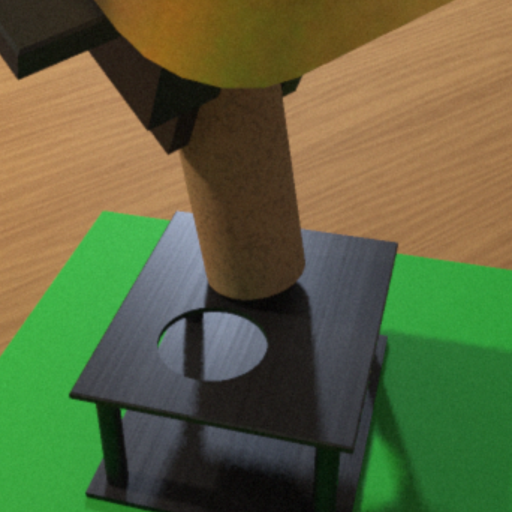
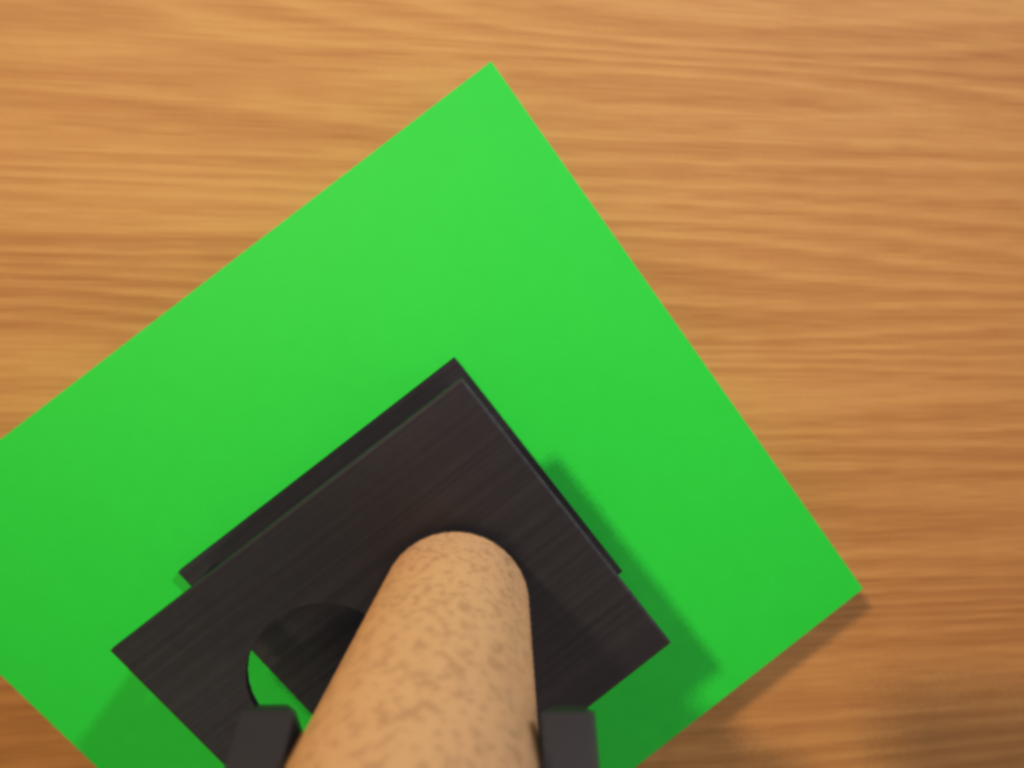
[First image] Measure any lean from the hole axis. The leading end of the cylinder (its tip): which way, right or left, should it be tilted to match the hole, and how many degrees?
Left, 8°
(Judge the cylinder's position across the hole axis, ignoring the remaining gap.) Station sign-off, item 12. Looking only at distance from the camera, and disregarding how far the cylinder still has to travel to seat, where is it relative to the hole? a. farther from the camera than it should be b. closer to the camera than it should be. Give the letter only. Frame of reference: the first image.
a
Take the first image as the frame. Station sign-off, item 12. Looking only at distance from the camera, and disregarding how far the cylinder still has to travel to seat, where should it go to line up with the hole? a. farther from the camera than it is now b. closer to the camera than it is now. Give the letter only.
b
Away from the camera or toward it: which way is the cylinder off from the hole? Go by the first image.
away
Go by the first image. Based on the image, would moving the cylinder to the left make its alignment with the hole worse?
No
